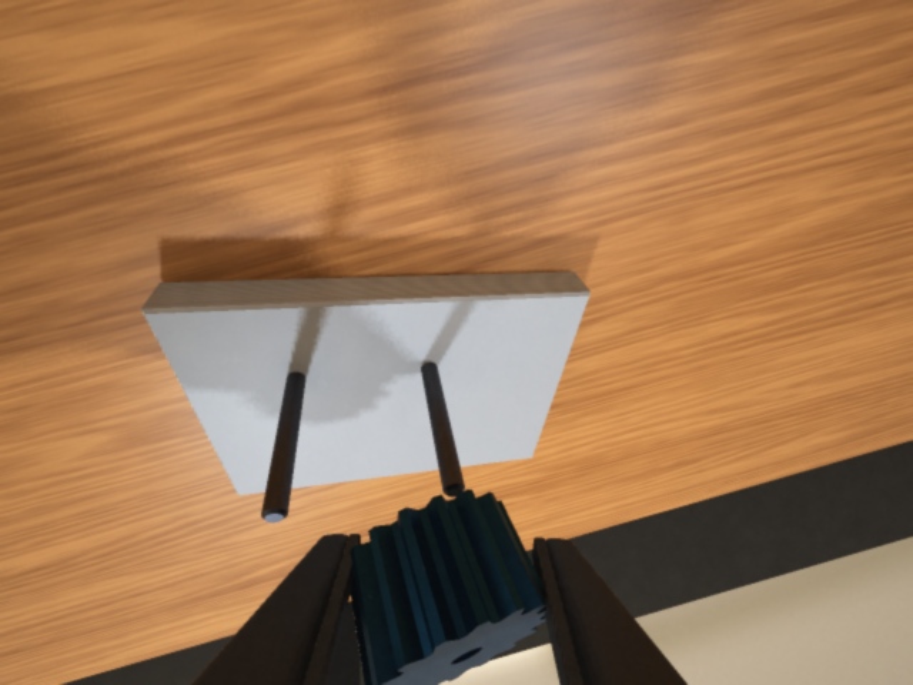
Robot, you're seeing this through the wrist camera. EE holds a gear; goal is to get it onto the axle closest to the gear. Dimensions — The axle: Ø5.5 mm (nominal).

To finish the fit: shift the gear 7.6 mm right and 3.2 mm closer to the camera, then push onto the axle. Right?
No. Tilt the gear's tail end 10 deg left, pivoting on its leading end. Then make that move, and slide it straight on.
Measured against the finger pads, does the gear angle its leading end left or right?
left
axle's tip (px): (454, 492)
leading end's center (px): (429, 538)
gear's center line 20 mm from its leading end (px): (461, 639)
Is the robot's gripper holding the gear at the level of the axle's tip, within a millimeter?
no
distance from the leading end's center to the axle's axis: 8.2 mm
